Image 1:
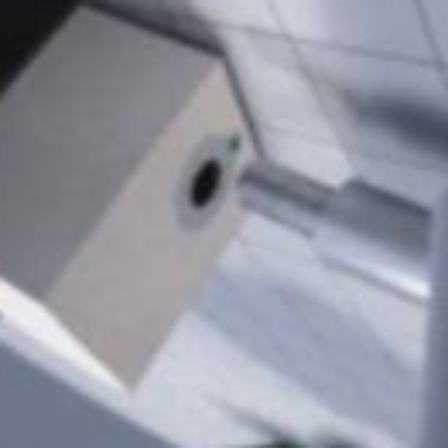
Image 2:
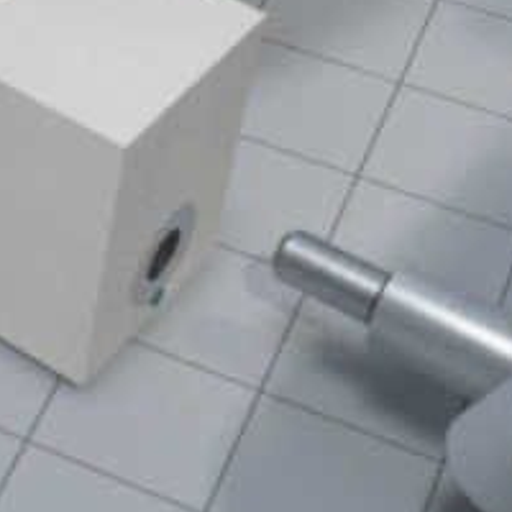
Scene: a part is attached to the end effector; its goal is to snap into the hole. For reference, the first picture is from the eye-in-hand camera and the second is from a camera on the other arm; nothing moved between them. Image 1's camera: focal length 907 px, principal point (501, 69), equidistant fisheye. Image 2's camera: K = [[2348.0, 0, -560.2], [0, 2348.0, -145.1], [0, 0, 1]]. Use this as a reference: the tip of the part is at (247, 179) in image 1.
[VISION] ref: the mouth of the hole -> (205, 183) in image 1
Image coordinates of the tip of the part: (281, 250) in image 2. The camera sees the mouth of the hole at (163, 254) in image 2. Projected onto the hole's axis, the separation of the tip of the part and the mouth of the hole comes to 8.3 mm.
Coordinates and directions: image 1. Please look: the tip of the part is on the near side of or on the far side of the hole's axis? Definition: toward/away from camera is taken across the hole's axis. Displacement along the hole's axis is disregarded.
near side

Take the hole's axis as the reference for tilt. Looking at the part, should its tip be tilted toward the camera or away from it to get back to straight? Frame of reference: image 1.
toward

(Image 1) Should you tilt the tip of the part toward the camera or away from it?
toward

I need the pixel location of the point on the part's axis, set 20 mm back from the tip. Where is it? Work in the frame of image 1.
(422, 255)

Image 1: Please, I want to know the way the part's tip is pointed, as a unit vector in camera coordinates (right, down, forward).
[-0.91, -0.31, 0.28]

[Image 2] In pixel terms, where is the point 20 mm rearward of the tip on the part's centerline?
(482, 350)

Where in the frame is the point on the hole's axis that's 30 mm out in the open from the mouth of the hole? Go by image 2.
(457, 418)

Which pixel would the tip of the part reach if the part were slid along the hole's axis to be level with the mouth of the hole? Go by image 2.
(204, 209)

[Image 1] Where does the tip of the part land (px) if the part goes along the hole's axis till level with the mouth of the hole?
(183, 150)
